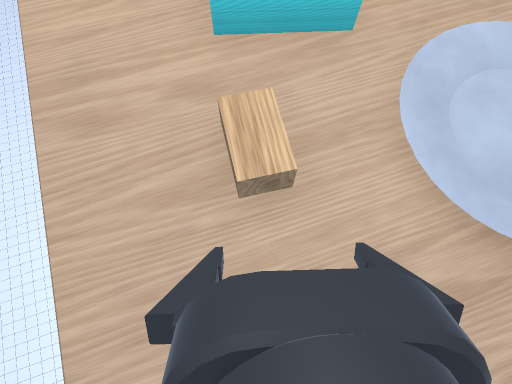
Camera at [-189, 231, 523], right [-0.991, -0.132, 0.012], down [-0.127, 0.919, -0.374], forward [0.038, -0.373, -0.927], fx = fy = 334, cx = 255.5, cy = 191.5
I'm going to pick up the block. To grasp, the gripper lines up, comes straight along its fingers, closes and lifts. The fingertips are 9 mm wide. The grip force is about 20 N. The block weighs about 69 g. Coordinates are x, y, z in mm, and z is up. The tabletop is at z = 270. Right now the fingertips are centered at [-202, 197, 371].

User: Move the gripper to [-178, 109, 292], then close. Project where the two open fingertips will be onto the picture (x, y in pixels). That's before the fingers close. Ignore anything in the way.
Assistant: [220, 158] and [297, 156]

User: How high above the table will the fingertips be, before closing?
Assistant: 22 mm

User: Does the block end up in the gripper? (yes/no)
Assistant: yes

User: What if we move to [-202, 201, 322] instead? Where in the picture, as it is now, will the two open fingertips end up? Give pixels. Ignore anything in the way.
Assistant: [228, 277] and [330, 274]

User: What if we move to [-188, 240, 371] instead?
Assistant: [174, 352] and [320, 347]

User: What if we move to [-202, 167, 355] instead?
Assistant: [235, 203] and [347, 200]

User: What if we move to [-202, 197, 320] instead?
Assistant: [230, 271] and [330, 268]
